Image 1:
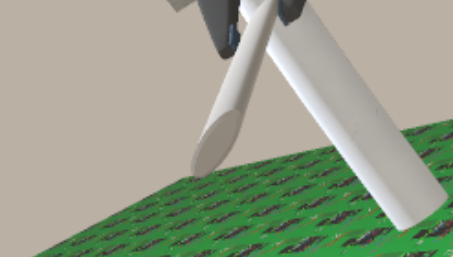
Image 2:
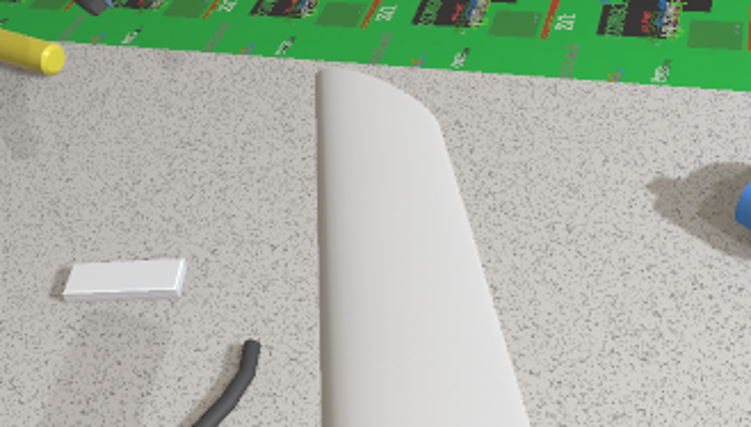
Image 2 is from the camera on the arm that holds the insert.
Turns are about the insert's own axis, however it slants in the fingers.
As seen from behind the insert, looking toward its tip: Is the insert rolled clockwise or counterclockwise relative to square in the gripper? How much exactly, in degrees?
clockwise, 28°
